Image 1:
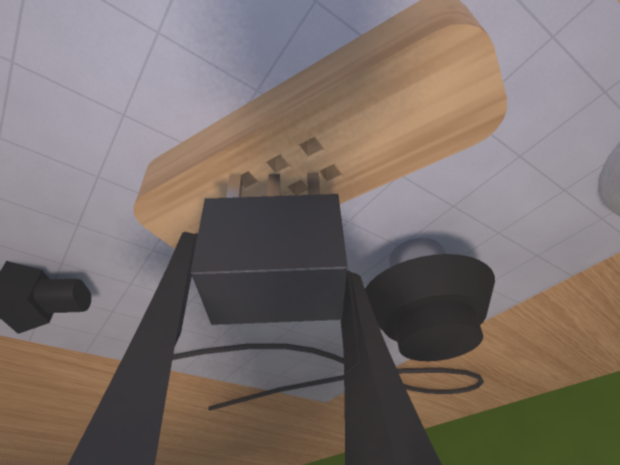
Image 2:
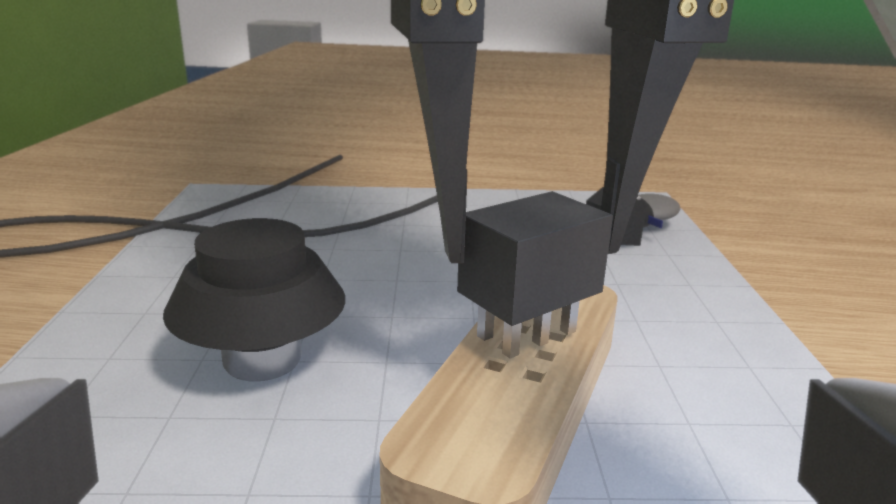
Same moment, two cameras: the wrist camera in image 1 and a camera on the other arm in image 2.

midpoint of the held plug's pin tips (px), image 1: (275, 192)
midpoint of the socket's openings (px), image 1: (288, 178)
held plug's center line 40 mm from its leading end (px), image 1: (273, 298)
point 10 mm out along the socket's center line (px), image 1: (288, 199)
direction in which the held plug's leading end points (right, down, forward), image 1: [-0.04, -0.75, 0.66]
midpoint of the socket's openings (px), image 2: (525, 349)
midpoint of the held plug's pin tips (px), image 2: (526, 333)
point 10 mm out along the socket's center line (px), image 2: (528, 320)
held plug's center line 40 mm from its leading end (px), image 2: (536, 214)
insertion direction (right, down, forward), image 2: [-0.02, 0.91, 0.41]
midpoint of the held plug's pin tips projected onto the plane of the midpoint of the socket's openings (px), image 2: (526, 338)
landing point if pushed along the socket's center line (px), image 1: (275, 188)
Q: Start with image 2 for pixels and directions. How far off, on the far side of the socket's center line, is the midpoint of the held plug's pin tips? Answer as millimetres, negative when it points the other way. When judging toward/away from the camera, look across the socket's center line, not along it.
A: 6.1
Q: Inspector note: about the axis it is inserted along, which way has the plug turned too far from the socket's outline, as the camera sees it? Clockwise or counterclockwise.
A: clockwise
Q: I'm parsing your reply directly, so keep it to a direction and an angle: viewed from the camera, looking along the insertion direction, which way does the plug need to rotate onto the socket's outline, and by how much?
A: counterclockwise 30°
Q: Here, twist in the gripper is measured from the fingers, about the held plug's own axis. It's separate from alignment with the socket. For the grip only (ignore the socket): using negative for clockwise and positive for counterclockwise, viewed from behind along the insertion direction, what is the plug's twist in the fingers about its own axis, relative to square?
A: 25°
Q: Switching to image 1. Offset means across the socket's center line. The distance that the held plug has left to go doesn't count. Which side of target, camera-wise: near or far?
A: Far.
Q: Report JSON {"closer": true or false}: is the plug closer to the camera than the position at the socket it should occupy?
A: {"closer": false}
